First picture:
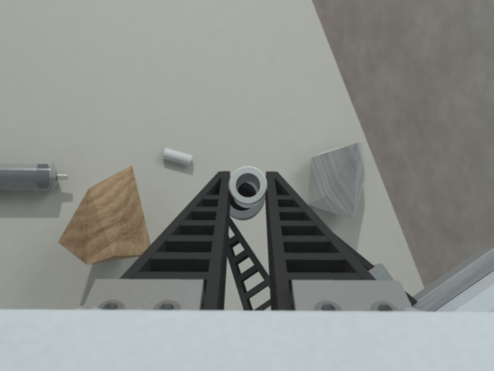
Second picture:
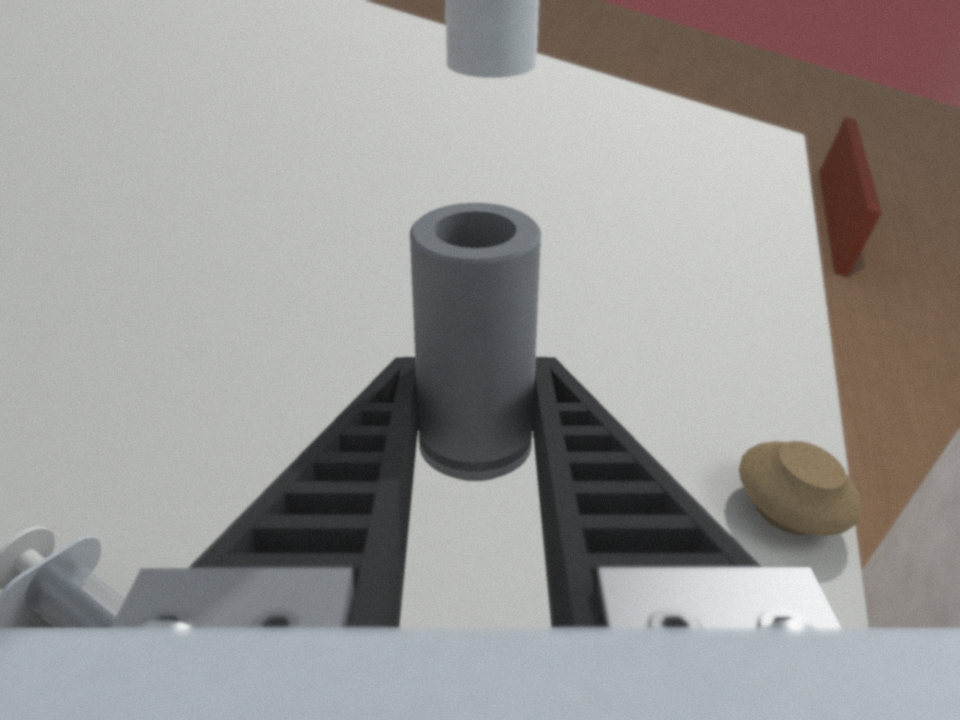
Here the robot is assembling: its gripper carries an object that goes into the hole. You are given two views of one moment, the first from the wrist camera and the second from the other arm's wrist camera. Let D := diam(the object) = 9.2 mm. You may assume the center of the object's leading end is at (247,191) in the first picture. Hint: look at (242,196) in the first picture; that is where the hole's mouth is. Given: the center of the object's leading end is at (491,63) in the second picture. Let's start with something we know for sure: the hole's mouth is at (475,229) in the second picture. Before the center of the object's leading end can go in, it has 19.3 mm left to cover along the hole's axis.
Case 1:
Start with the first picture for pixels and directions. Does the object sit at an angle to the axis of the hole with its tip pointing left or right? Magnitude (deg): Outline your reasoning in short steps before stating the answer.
Tip at (247,191)
20 mm back along its center line: (247,186)
If it were straight, that would be at (247,186)
The difference has a component of 0.0 px left
At about 4.07 px/mm, that's 0.0 / 4.07 = 0.0 mm
Its back end leans asin(0.0 / 20) = 0° that way
Final answer: 0 degrees
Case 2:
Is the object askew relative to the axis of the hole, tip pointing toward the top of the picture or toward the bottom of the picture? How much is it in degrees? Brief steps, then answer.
Tip at (247,191)
20 mm back along its center line: (247,186)
If it were straight, that would be at (247,186)
The difference has a component of 0.0 px toward the bottom of the picture
At about 4.06 px/mm, that's 0.0 / 4.06 = 0.0 mm
Its back end leans asin(0.0 / 20) = 0° that way
Final answer: 0 degrees
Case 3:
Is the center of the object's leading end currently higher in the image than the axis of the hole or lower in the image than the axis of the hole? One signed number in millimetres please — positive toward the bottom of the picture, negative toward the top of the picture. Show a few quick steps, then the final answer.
Tip at (247,191), hole at (242,196)
Gap along the axis ≈ 19.3 mm
Pushed straight in, it lands at (247,195)
Its miss has a component of 0.2 px toward the top of the picture
Scale that way ≈ 3.06 px/mm
Offset = 0.2 / 3.06 = 0.1 mm
Final answer: -0.1
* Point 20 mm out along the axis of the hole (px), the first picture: (241,191)
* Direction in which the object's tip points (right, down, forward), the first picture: [0.01, 0.07, 1.00]
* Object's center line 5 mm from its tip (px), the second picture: (491,13)
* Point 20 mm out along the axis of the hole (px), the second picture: (475,53)
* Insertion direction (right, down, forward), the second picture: [0.00, 0.82, 0.57]
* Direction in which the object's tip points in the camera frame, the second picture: [0.00, 0.82, 0.57]
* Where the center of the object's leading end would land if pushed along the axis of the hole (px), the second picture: (489,233)
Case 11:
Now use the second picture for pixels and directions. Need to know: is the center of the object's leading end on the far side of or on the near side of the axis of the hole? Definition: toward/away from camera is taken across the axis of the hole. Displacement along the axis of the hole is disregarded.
Near side
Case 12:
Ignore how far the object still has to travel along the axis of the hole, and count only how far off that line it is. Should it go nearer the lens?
No
